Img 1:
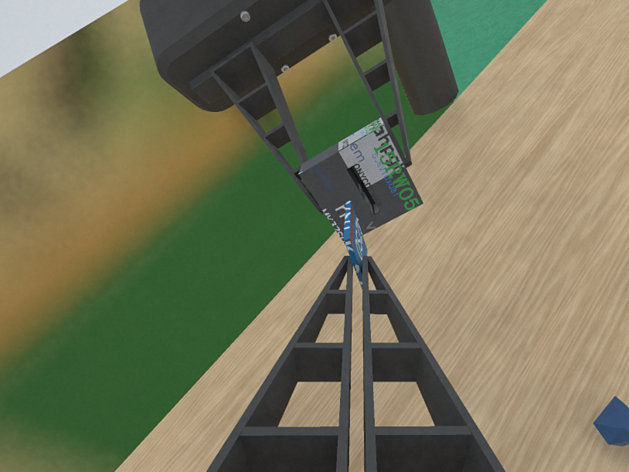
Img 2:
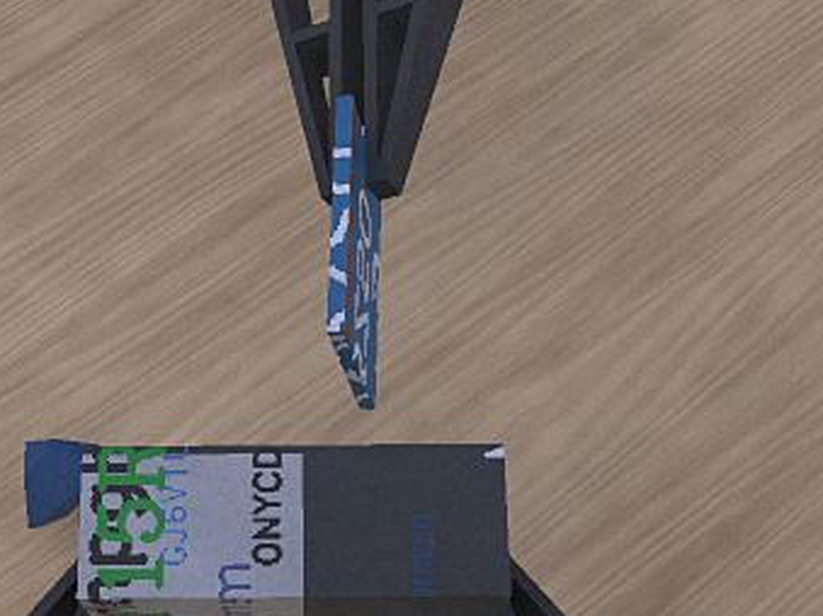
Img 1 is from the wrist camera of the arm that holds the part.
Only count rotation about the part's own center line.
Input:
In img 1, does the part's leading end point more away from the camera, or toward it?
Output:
away
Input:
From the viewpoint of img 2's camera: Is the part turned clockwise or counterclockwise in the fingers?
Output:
clockwise
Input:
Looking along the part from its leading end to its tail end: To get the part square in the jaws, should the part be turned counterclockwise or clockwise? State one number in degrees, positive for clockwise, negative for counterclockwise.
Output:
-17
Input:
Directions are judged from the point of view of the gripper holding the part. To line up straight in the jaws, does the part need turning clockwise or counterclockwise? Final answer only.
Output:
clockwise
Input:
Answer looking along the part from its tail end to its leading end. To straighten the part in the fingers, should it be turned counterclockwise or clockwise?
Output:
clockwise
